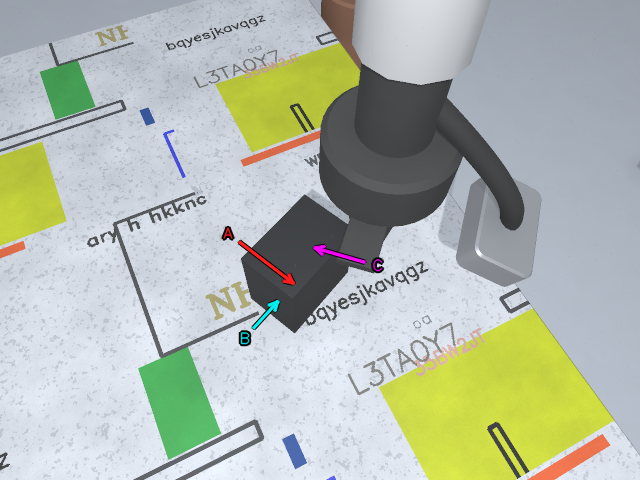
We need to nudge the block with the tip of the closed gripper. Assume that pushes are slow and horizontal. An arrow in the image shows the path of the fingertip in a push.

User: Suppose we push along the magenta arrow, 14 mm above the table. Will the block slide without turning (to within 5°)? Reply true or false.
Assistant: false
